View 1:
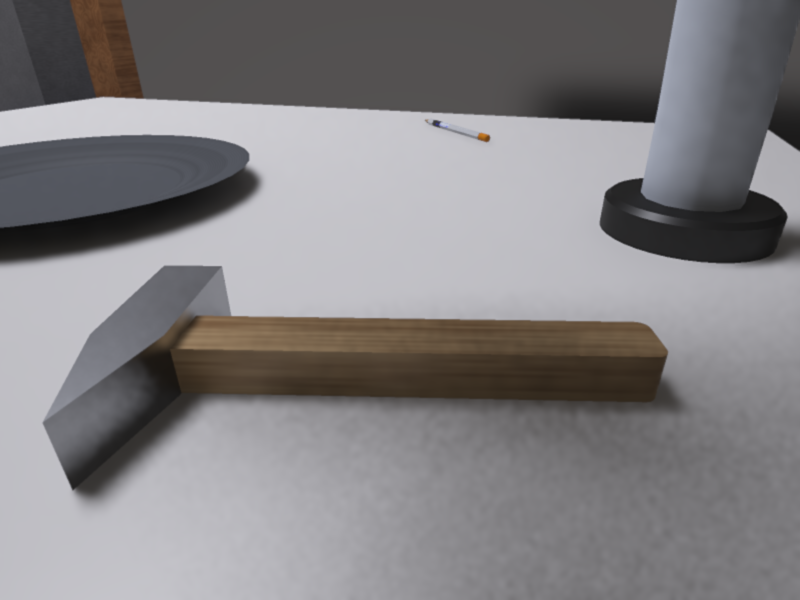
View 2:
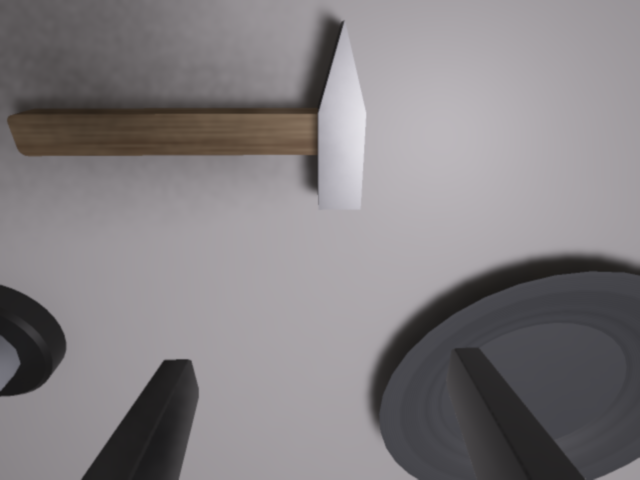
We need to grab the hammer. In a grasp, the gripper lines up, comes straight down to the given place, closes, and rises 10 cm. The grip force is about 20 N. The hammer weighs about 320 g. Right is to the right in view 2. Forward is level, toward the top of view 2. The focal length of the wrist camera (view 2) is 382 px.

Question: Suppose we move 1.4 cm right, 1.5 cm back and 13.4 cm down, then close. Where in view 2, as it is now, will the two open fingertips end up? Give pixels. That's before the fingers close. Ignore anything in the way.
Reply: [281, 215] and [395, 211]

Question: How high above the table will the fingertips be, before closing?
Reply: 0.6 cm

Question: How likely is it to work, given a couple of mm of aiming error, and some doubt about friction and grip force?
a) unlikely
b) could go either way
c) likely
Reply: b

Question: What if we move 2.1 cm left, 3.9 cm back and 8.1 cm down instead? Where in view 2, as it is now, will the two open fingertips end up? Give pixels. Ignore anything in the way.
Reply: [207, 304] and [342, 299]

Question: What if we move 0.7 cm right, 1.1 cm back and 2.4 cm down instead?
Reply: [240, 341] and [442, 333]
